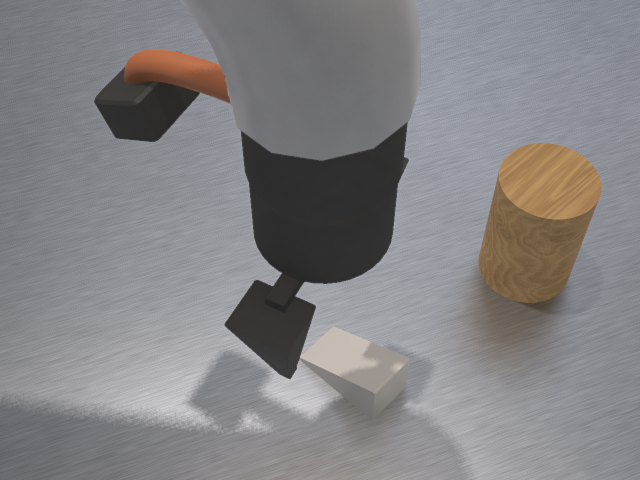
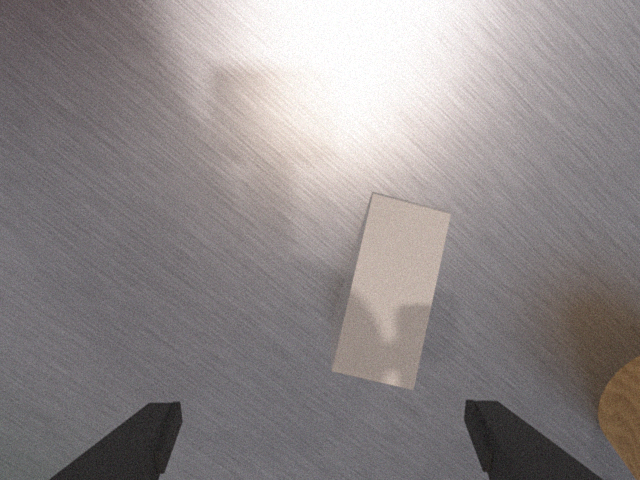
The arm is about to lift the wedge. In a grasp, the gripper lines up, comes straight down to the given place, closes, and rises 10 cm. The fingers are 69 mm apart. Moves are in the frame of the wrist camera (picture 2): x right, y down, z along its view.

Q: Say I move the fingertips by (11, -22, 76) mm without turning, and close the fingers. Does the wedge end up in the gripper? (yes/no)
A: no

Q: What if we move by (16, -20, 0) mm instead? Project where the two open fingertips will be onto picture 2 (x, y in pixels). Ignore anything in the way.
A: (248, 327) and (531, 325)

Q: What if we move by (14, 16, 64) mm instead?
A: (264, 400) and (454, 399)

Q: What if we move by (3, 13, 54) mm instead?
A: (230, 398) and (431, 396)

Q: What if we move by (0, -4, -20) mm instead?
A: (156, 421) and (489, 419)
